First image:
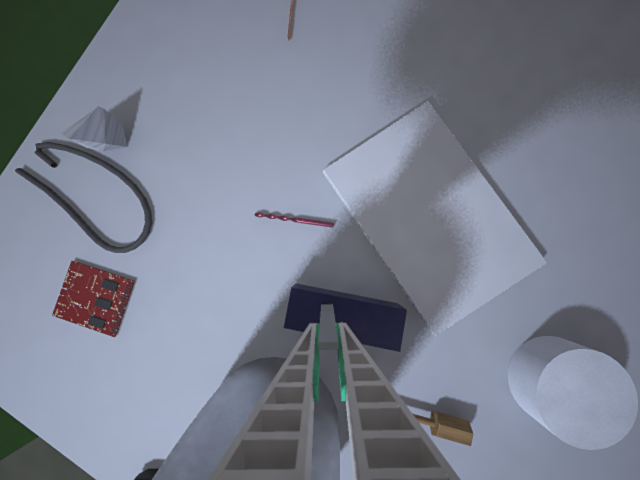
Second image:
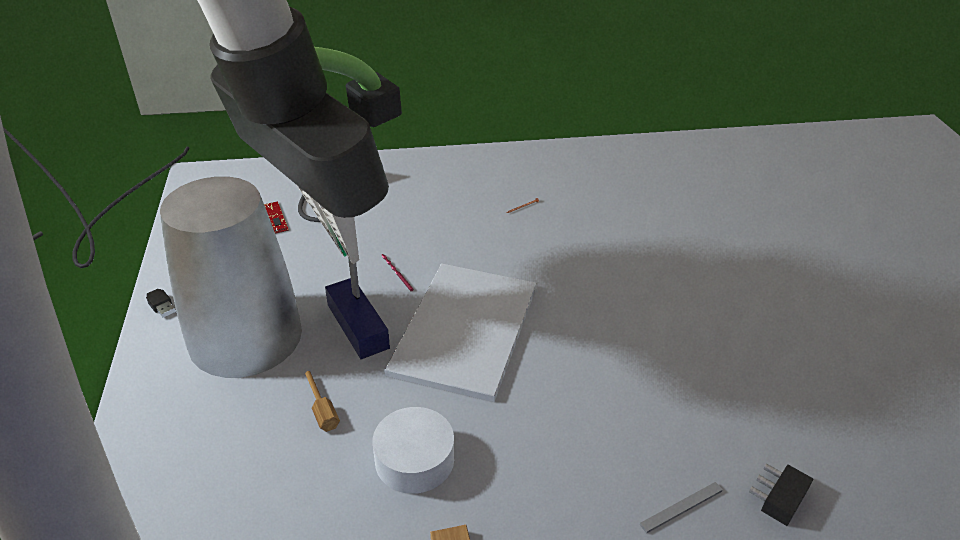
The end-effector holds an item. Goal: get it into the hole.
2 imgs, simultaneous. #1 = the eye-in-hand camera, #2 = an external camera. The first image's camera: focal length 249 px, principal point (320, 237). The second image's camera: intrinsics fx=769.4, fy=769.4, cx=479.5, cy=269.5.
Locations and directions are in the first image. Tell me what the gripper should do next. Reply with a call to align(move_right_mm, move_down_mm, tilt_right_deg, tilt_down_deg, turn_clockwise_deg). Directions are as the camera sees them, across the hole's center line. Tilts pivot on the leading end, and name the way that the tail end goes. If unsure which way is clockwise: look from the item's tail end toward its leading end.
align(0.1, 0.0, -1, 0, 12)
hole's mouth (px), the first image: (327, 306)
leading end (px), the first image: (327, 306)
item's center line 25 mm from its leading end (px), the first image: (327, 316)
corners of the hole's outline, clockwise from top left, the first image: (321, 302), (333, 304), (332, 309), (321, 307)
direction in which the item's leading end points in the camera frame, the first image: [0.02, 0.06, 1.00]
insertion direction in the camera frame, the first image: [0.04, 0.07, 1.00]
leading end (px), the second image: (356, 295)
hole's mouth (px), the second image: (356, 296)
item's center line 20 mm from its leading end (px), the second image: (354, 277)
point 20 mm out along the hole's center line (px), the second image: (354, 278)
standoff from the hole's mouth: 1.4 mm
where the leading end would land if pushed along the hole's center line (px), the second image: (356, 296)
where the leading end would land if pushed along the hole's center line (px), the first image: (327, 306)
